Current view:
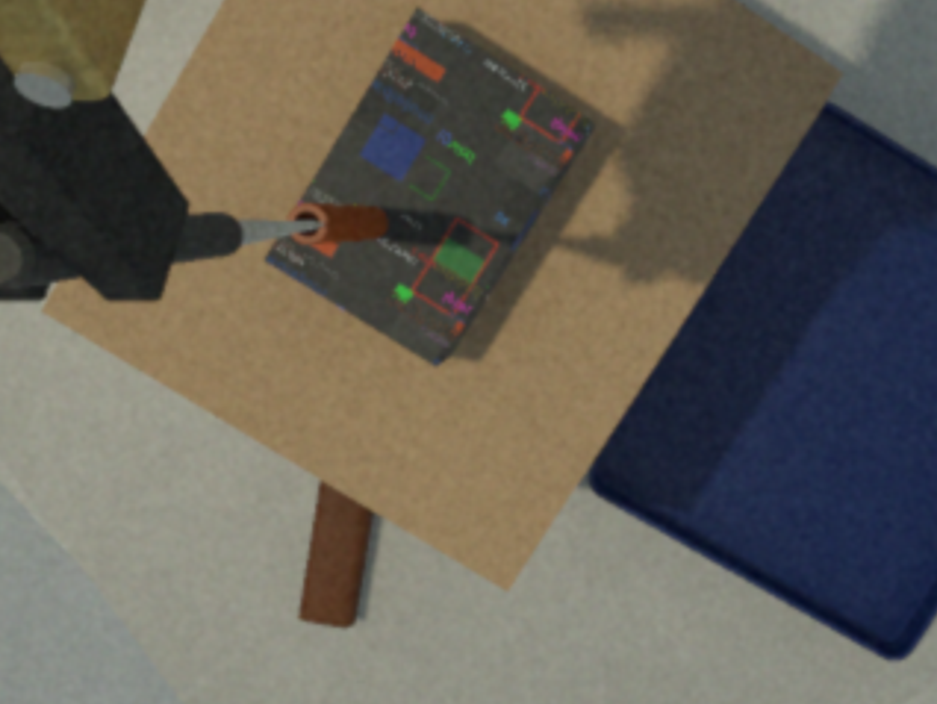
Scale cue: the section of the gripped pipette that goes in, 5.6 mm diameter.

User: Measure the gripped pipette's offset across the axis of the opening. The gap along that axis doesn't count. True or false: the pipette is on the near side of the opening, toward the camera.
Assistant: True
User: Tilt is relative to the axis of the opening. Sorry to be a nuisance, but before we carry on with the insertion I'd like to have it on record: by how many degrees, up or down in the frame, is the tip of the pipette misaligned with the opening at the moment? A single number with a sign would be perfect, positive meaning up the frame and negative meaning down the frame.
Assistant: +2°
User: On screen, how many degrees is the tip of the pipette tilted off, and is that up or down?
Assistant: 2°, up
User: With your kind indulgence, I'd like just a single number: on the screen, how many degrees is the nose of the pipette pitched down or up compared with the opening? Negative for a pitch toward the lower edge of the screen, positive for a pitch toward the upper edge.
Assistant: +2°
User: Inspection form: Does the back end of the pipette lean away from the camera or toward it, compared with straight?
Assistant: The back end leans 2° away from the camera.
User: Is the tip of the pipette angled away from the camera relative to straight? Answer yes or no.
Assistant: no
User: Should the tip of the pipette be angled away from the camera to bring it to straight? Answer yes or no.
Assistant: yes
